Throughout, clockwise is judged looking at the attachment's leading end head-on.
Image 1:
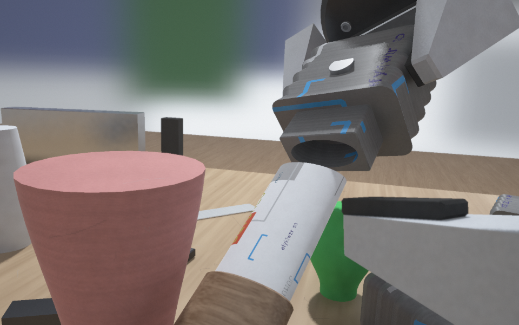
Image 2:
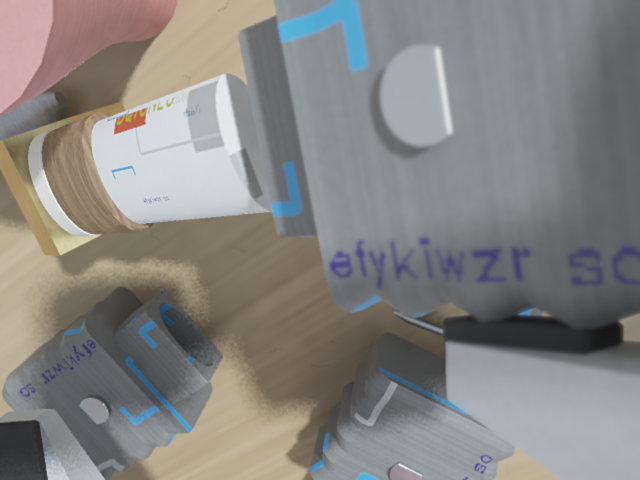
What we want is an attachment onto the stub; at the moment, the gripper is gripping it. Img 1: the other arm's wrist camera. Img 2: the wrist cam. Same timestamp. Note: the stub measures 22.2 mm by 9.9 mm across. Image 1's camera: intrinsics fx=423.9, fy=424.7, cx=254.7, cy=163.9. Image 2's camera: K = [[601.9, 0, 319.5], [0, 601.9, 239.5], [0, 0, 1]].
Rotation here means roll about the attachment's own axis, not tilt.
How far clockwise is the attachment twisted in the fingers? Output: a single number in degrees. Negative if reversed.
+15
